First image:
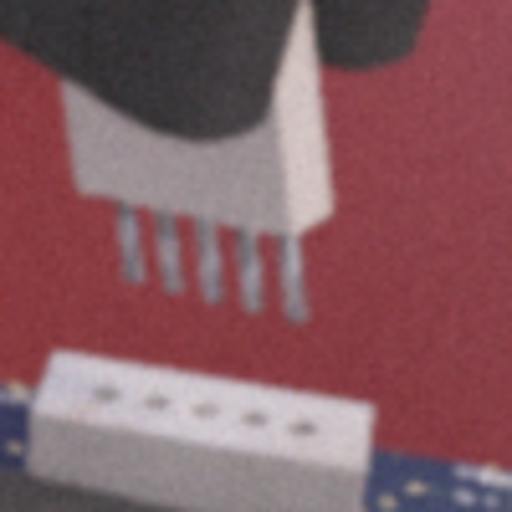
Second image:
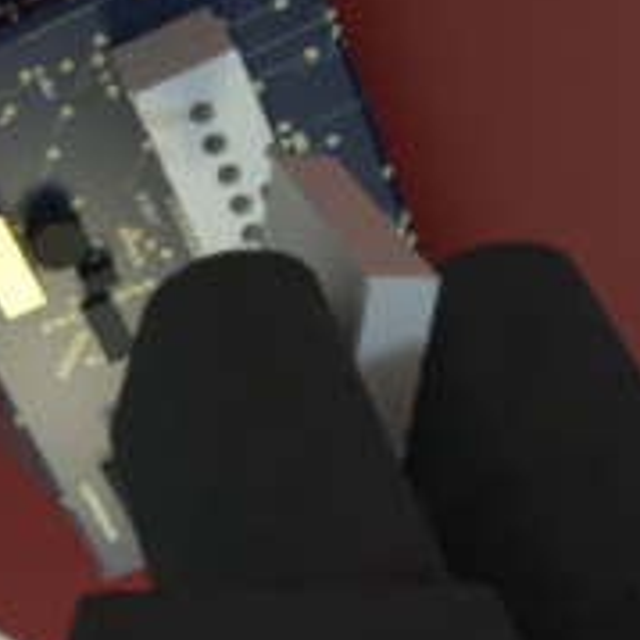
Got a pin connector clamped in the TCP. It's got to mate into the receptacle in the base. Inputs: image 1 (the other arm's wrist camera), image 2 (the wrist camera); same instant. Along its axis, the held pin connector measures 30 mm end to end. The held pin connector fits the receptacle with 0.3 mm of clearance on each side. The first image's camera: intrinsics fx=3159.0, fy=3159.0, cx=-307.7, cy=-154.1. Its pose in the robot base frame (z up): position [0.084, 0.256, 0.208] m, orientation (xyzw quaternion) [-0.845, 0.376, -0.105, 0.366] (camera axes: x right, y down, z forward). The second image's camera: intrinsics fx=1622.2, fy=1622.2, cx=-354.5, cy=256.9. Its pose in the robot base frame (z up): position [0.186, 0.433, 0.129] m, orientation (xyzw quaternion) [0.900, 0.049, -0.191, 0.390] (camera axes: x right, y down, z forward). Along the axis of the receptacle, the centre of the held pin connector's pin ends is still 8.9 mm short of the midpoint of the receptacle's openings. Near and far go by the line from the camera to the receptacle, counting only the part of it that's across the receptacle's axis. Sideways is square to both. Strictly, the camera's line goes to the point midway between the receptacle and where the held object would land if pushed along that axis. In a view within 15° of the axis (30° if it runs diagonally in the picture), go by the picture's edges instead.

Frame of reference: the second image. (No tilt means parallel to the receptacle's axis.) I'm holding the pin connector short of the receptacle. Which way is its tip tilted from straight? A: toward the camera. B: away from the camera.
B
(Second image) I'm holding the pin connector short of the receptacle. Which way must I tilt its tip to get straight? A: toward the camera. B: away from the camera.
A
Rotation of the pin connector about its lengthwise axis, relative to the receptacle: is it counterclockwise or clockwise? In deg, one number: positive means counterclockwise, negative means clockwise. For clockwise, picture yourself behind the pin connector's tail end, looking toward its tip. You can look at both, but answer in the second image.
-28
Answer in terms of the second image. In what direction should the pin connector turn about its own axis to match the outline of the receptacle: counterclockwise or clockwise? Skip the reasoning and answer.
counterclockwise
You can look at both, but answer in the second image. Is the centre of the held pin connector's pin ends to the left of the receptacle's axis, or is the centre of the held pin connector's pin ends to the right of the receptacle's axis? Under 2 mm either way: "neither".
neither
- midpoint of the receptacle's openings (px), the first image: (203, 409)
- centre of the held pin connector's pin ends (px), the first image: (213, 297)
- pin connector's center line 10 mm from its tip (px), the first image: (197, 167)
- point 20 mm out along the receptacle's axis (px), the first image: (229, 155)
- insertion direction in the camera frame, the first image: [-0.03, 0.94, 0.35]
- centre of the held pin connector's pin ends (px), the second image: (261, 230)
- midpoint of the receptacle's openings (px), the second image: (228, 175)
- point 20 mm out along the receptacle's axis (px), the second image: (307, 310)
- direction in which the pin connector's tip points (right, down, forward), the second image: [0.09, -0.40, 0.91]
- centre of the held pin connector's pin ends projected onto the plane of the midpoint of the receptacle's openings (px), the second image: (228, 174)
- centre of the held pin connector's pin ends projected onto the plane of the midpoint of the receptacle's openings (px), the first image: (202, 408)
